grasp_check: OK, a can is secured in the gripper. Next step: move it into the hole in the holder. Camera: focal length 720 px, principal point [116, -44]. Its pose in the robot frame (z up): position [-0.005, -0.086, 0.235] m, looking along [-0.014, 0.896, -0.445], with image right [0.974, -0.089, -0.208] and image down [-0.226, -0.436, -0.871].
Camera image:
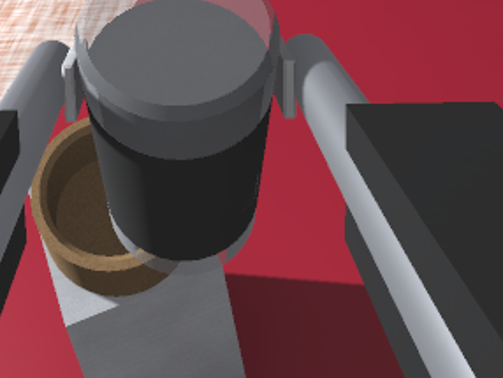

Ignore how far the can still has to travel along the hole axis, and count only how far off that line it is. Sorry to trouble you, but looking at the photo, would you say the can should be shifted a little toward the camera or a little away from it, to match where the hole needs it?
away

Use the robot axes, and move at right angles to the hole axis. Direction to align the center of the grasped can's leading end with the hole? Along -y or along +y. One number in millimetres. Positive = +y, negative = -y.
+19.2

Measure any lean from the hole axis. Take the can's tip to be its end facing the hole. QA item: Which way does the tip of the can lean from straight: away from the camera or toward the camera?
The tip leans 2° toward the camera.

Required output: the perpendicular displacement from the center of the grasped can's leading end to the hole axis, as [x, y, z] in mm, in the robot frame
[-19.2, 19.2, 9.8]

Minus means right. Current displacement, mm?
-20.3 mm

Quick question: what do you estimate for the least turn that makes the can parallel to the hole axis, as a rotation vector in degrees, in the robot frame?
[2, 0, 0]

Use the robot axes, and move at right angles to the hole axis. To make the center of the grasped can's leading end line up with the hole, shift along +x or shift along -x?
-x
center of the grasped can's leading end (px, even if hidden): [181, 203]
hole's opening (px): [110, 186]
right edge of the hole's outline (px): [175, 176]
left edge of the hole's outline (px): [45, 195]
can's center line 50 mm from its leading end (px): [178, 109]
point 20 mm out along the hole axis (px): [104, 160]
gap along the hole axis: 30.0 mm
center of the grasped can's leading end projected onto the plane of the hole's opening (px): [183, 240]
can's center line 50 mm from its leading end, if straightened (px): [178, 117]
